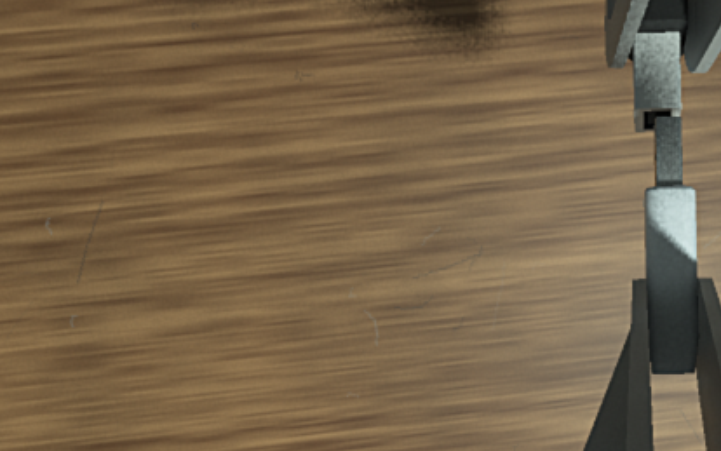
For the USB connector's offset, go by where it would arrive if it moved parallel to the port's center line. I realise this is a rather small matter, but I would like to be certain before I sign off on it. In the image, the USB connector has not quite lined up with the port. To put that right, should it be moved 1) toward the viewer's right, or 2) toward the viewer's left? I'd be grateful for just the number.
2
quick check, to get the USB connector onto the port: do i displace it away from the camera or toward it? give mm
away from the camera, 4.6 mm
